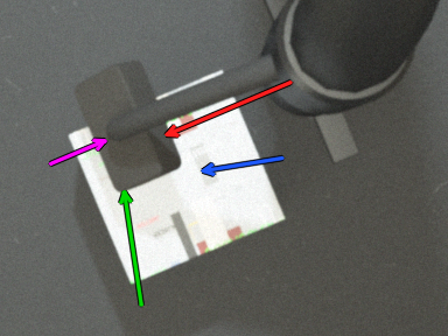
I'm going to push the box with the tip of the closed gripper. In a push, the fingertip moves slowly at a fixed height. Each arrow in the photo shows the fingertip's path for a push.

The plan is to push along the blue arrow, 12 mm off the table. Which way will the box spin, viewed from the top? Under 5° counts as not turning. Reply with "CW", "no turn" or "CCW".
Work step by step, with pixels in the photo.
The push goes from [282, 158] to [203, 170].
In the photo, it goes mostly left.
The center of mass is at [177, 176].
The push's line passes through the center of mass.
Pushing left, through the center of mass, slides it with almost no turn.
Answer: no turn
